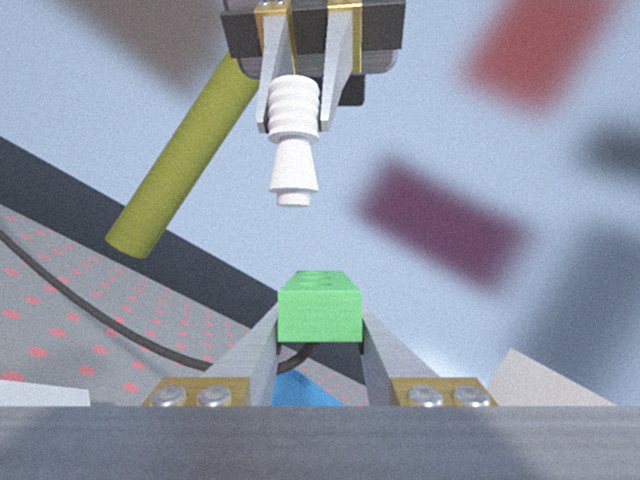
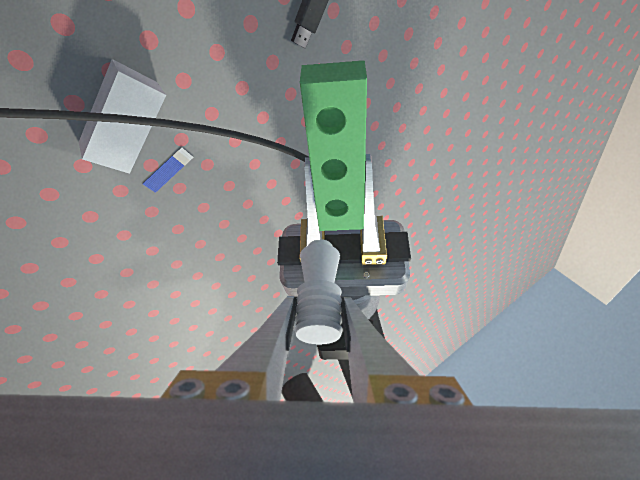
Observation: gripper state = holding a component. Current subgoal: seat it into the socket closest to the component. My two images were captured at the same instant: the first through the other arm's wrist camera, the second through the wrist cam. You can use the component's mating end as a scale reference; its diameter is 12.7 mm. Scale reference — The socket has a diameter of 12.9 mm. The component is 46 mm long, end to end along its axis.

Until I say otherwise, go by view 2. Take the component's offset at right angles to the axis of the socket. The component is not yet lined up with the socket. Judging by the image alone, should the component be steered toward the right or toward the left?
Toward the right

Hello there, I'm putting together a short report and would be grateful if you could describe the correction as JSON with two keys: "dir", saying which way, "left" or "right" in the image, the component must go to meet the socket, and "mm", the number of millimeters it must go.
{"dir": "right", "mm": 8.4}

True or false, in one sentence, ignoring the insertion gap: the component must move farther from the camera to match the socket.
True, it must move farther from the camera.

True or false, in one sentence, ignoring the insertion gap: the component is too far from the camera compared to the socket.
False, it is not too far from the camera.

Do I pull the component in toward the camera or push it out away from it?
Push it out away from the camera, 2.7 mm.
